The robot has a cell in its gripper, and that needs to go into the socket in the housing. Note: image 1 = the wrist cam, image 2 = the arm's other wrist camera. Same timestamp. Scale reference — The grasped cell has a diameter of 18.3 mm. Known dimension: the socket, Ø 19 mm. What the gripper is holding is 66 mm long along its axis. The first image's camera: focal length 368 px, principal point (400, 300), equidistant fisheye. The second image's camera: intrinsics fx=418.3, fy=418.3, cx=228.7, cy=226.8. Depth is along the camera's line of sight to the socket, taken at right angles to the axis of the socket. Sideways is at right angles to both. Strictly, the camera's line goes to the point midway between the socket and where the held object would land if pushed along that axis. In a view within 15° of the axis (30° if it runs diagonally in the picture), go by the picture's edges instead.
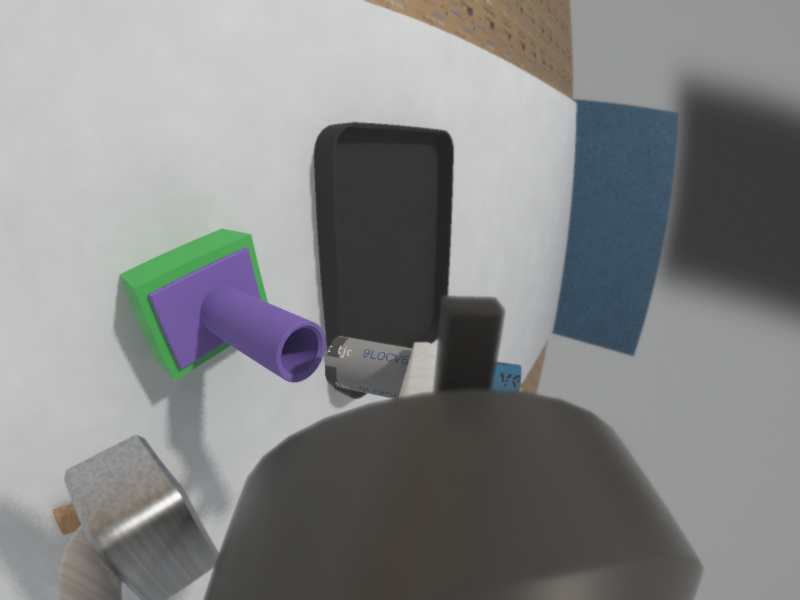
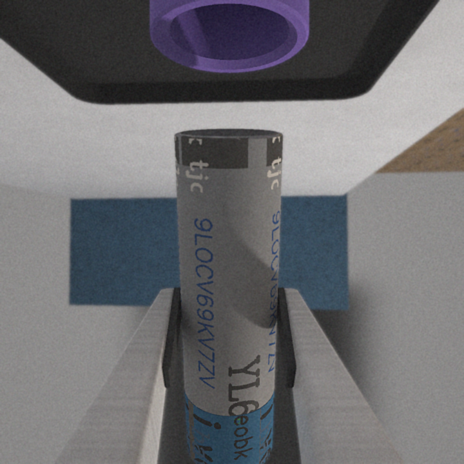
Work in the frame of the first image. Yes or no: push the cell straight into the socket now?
No. Tilt the cell's back end 12.6° down in the image and 14.9° toward the camera, pivoting on its tip. Shift the cell 2.7 mm down in the image and 3.4 mm toward the camera. Then push it straight in.
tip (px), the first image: (335, 360)
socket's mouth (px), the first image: (302, 352)
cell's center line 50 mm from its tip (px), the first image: (473, 385)
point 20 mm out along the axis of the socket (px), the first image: (340, 371)
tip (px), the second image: (228, 132)
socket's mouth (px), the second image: (229, 41)
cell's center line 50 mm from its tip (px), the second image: (229, 382)
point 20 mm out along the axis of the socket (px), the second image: (229, 166)
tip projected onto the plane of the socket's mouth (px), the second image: (228, 54)
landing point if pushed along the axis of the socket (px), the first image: (311, 348)
